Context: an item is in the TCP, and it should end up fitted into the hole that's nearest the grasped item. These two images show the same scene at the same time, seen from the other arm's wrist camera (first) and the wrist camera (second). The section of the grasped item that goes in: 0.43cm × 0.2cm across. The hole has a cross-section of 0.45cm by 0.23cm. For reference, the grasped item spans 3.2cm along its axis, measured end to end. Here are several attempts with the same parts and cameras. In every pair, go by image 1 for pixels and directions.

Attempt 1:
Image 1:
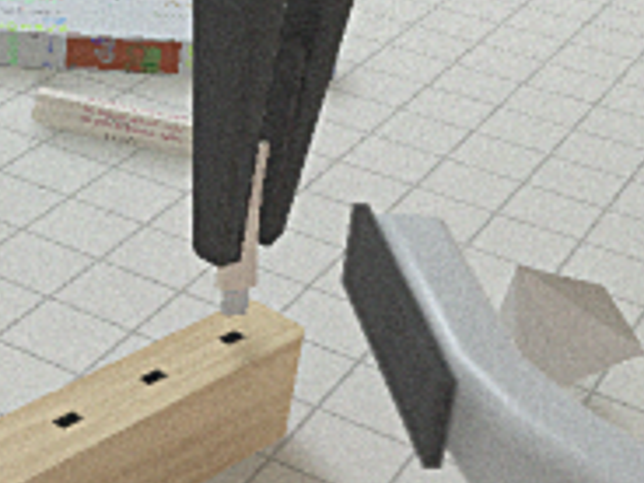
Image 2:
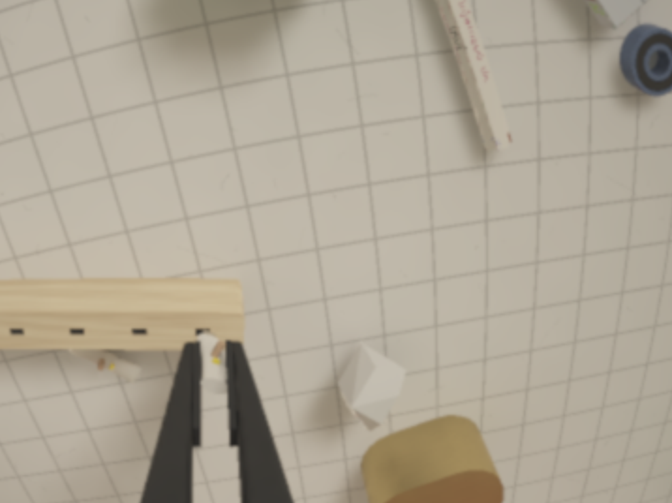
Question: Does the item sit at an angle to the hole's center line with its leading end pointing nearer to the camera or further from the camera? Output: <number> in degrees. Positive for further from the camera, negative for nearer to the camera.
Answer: -6

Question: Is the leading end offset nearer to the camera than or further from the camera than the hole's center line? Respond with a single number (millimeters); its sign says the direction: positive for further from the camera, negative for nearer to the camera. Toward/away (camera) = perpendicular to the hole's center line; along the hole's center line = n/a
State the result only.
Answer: 2.5

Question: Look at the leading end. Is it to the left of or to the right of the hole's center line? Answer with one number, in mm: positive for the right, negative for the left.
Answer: -0.4
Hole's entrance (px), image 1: (231,337)
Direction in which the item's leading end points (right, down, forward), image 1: [-0.01, 0.93, 0.36]
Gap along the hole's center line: 3.6 mm

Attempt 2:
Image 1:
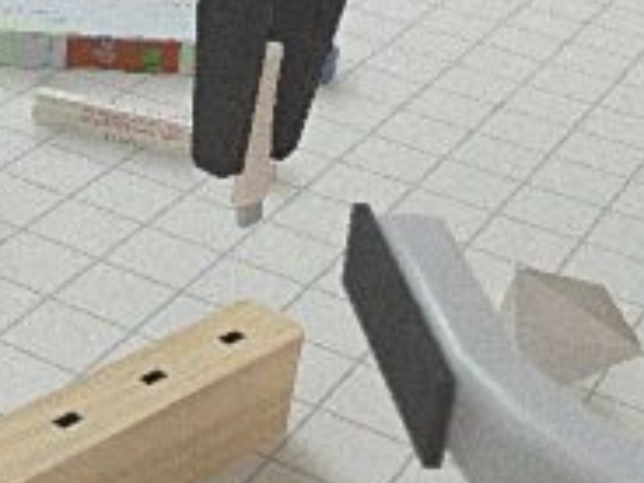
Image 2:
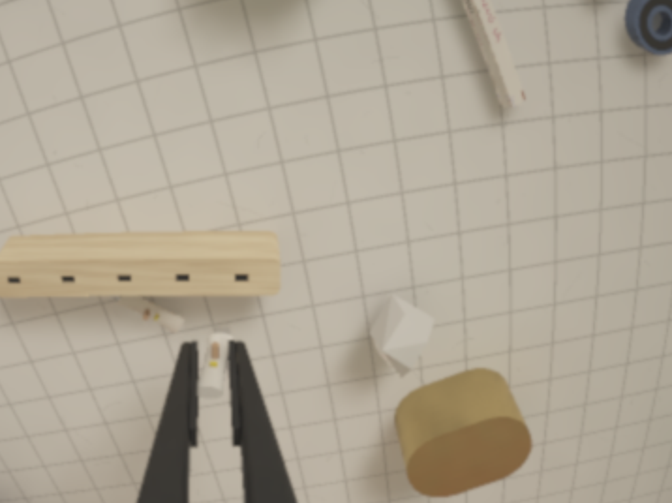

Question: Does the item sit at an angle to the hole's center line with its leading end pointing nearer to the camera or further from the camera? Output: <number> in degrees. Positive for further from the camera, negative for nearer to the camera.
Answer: 5

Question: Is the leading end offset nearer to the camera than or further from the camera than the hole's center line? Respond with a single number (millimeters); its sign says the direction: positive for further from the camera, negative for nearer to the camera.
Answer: -6.9

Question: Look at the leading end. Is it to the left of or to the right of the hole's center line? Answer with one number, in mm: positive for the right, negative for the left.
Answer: -0.3
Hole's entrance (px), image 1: (231,337)
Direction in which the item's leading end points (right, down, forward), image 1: [0.02, 0.84, 0.53]
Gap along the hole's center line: 27.3 mm

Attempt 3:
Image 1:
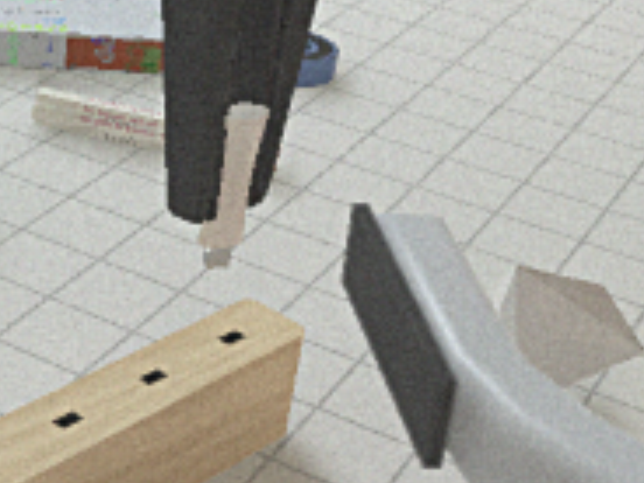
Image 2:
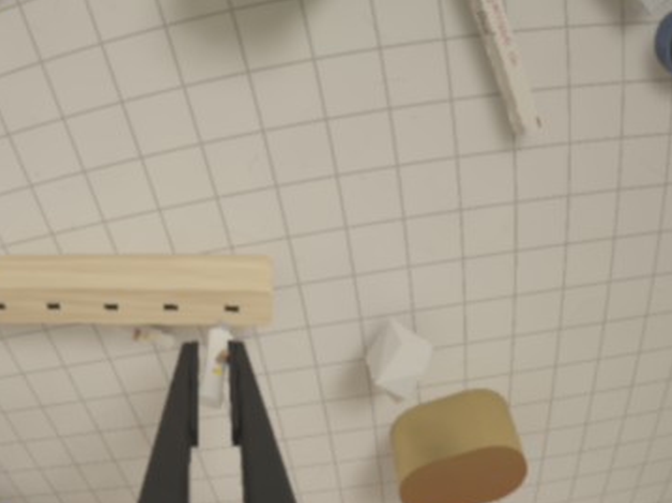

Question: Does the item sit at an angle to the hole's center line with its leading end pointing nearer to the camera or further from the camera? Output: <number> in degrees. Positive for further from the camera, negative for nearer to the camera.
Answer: 8

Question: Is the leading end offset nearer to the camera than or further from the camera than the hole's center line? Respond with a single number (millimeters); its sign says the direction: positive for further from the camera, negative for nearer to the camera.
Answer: 1.0

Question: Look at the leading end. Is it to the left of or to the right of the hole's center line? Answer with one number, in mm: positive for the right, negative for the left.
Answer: -4.9
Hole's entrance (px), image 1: (231,337)
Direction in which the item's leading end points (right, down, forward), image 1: [-0.06, 0.81, 0.59]
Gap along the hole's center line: 13.8 mm
